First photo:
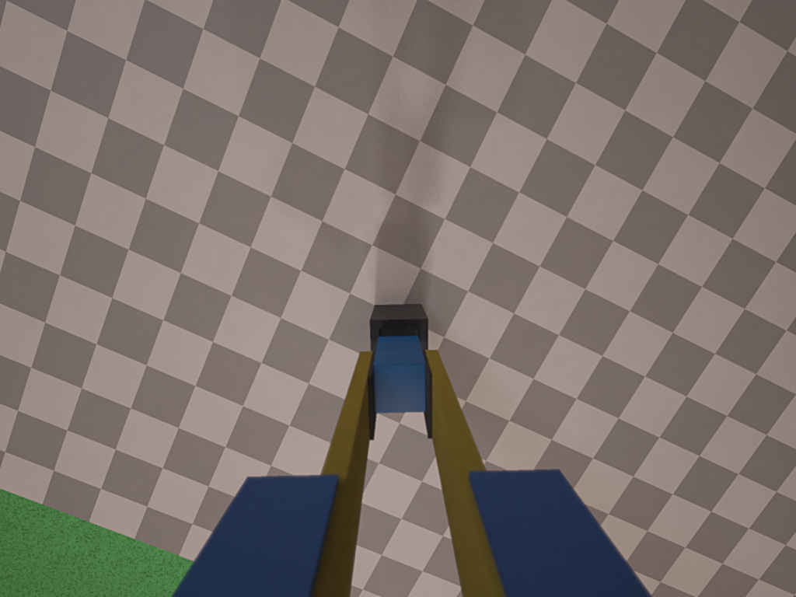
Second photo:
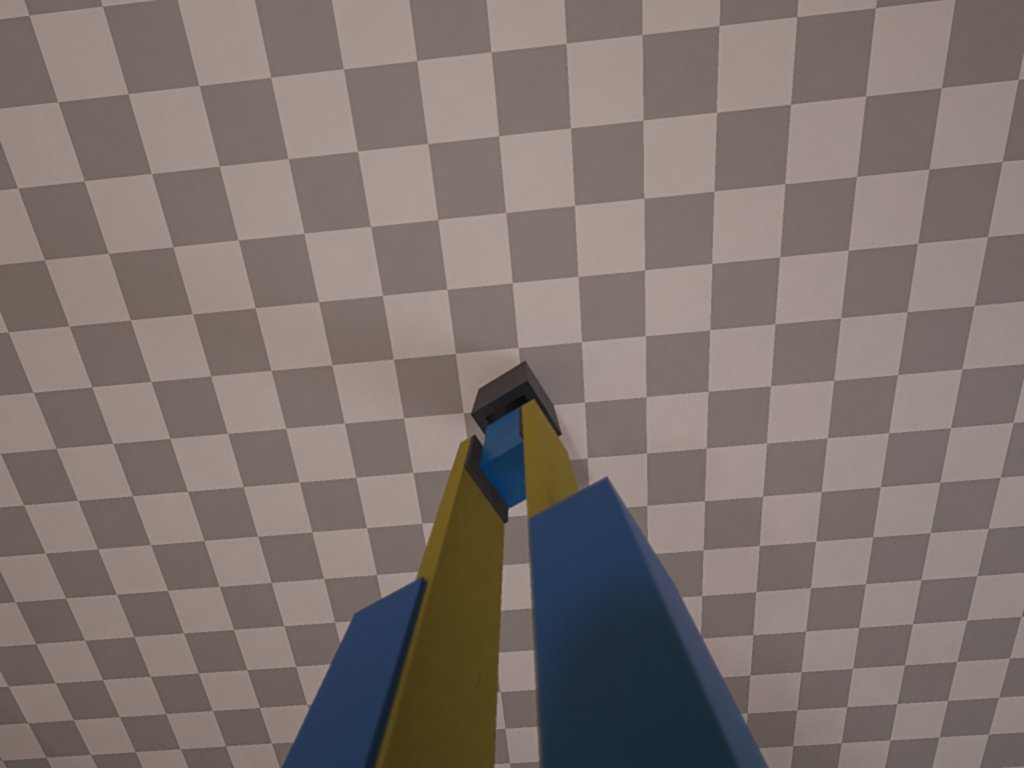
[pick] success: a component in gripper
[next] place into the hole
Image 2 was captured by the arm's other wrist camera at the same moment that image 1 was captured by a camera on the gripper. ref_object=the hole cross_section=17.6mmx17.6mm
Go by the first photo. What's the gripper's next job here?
It's lined up and straight, so guide it straight in.
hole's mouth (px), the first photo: x=399, y=347
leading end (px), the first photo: x=398, y=355
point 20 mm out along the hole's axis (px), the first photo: x=400, y=364
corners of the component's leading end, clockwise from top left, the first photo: x=378, y=336, x=418, y=335, x=418, y=373, x=379, y=373
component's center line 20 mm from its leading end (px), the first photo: x=399, y=374
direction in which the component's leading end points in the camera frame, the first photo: [-0.01, -0.17, 0.99]
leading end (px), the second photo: x=517, y=433
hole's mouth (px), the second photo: x=516, y=424
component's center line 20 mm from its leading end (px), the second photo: x=518, y=457
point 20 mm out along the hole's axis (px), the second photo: x=516, y=445
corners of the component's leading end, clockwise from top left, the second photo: x=486, y=426, x=525, y=403, x=548, y=439, x=510, y=461
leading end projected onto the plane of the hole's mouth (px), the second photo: x=517, y=423
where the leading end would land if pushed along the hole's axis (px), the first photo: x=398, y=347
